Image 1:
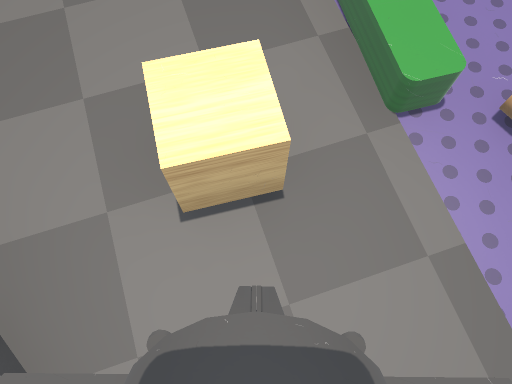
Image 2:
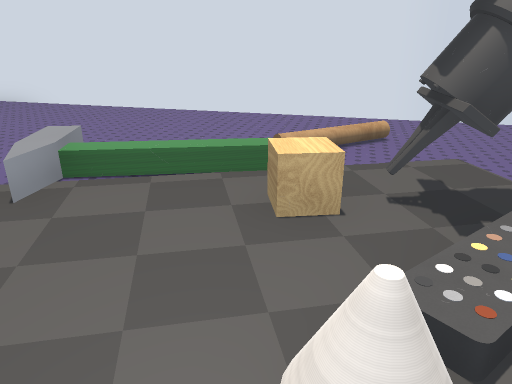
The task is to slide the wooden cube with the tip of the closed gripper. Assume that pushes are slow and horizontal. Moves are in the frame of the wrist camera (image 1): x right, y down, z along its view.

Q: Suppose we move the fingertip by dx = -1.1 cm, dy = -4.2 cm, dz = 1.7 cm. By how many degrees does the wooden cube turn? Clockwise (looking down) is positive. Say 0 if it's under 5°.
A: 0

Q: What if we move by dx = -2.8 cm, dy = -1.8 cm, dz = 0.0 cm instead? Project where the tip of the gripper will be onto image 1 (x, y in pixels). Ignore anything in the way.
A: (172, 236)
